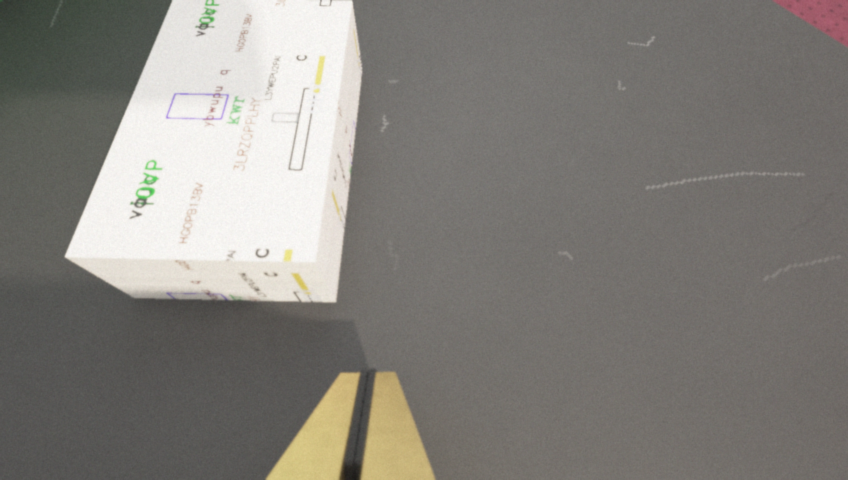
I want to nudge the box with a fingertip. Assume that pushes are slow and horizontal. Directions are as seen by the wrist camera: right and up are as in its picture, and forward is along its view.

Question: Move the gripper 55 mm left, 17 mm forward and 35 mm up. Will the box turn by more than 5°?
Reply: Yes

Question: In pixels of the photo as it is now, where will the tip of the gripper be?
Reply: (152, 226)
